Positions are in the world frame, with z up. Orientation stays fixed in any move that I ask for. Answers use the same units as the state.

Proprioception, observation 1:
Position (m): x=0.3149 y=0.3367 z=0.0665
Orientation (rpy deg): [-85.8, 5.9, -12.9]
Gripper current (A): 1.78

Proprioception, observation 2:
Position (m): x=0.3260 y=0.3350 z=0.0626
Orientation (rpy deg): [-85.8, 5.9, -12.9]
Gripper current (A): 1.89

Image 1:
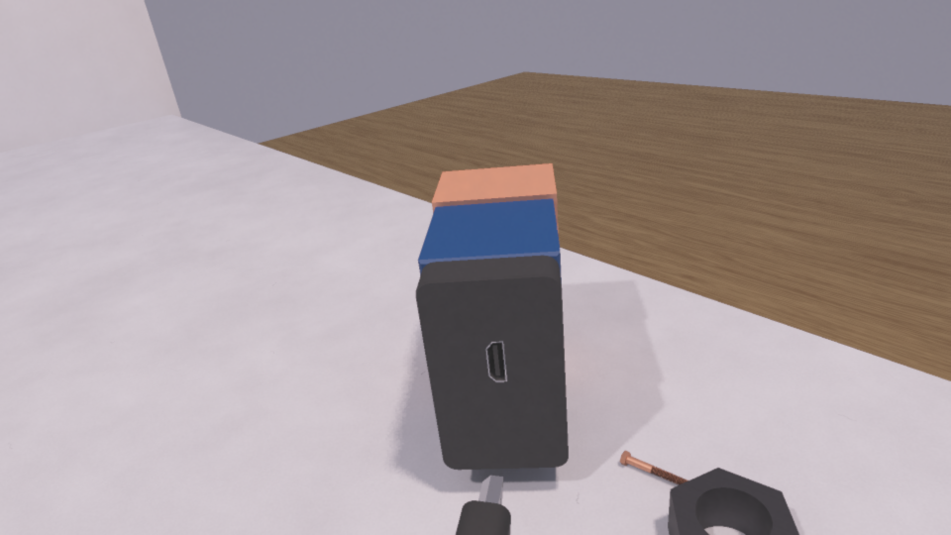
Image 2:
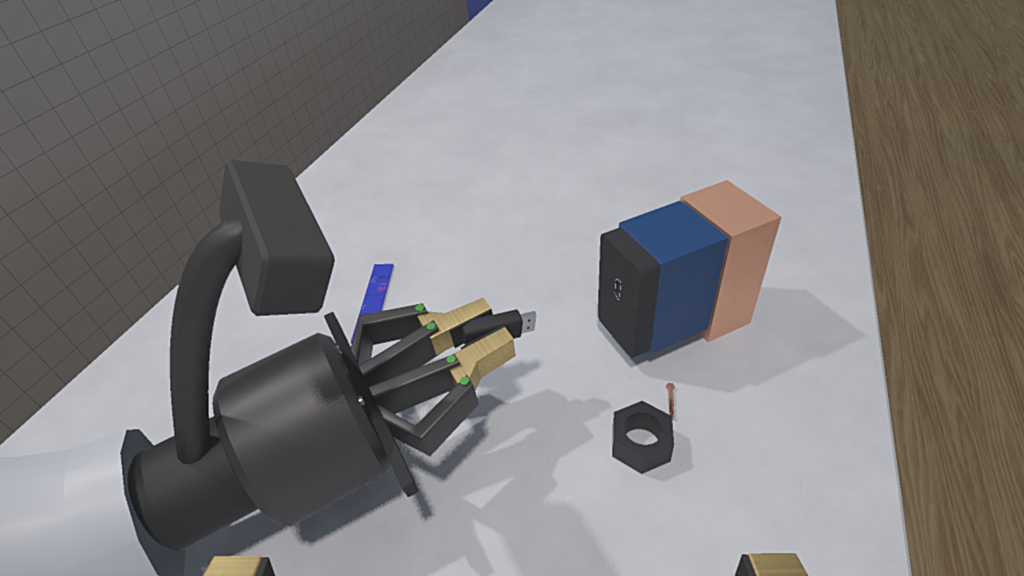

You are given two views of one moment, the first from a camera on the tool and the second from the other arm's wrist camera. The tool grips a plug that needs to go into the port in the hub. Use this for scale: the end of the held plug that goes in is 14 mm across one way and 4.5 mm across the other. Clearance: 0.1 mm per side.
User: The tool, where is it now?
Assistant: x=0.3260 y=0.3350 z=0.0626
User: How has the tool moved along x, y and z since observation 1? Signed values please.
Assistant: x=0.0111 y=-0.0017 z=-0.0039
